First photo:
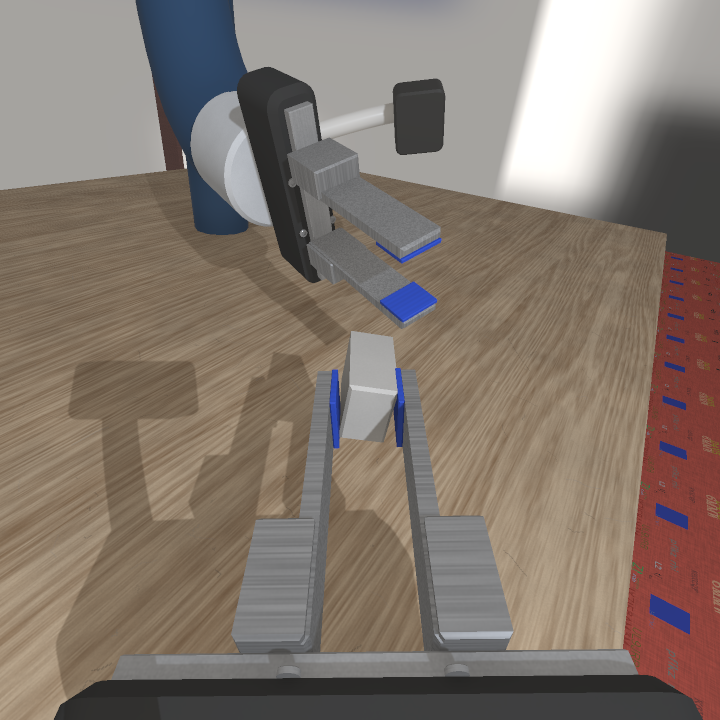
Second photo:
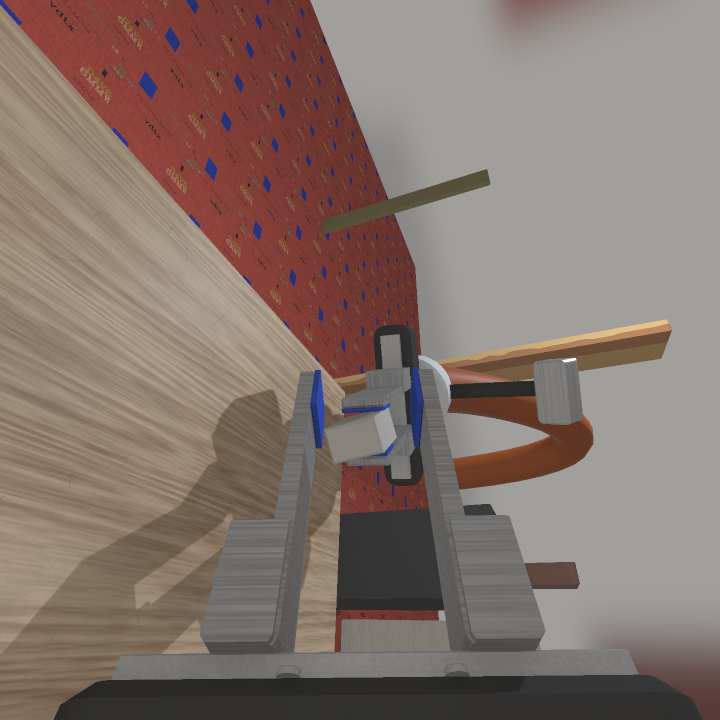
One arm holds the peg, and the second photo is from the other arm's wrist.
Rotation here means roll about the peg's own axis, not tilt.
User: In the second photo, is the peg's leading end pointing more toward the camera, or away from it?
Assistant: Toward
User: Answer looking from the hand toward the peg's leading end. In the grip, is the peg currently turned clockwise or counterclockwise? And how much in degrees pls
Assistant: 11° clockwise
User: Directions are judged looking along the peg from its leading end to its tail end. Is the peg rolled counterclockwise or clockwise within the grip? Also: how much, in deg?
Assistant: 11° counterclockwise
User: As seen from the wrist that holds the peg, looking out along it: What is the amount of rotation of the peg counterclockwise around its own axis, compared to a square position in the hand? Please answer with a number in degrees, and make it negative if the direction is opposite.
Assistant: -11
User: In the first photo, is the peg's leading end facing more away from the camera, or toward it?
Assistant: Away
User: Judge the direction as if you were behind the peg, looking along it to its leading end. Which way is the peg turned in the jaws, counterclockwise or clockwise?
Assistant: Clockwise
